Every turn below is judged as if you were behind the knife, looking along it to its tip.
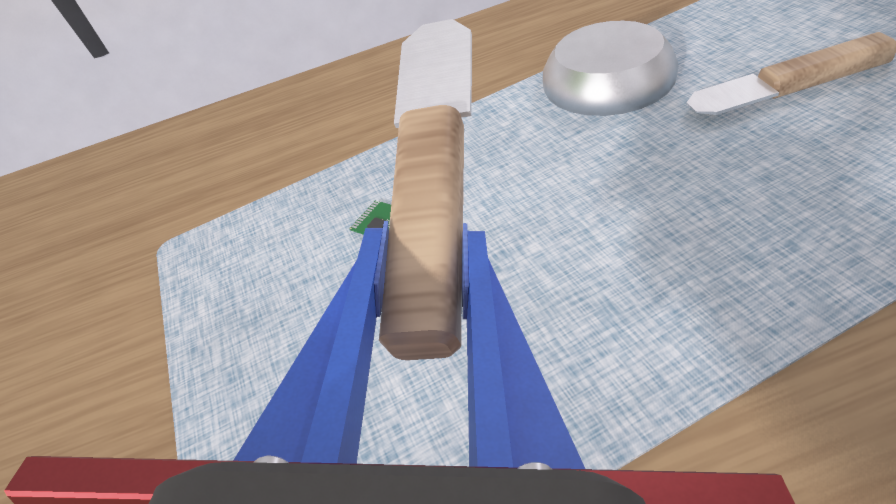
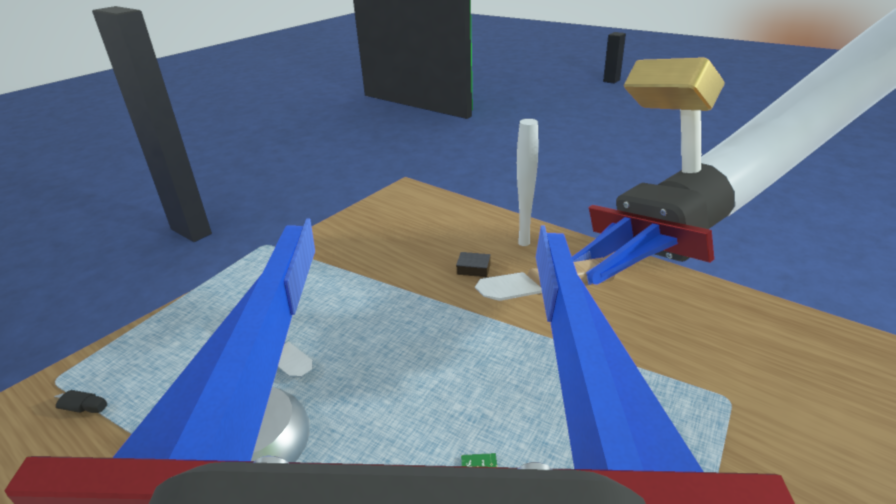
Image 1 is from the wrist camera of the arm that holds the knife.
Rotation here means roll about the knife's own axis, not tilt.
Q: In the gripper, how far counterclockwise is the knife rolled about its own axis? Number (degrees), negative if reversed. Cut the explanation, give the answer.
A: 15

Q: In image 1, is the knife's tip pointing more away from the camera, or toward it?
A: Away
